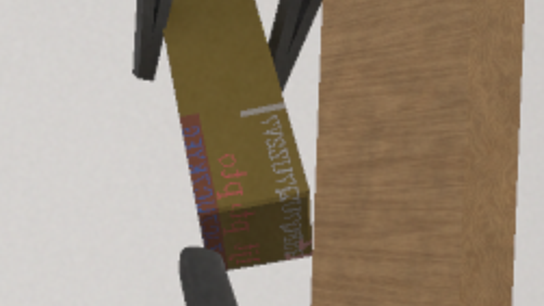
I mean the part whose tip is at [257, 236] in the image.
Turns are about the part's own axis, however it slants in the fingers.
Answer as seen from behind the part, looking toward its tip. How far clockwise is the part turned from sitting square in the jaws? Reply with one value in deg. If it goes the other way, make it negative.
26
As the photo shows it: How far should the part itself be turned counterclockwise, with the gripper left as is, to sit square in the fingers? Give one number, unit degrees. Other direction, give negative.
-26
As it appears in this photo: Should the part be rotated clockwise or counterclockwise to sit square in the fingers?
clockwise
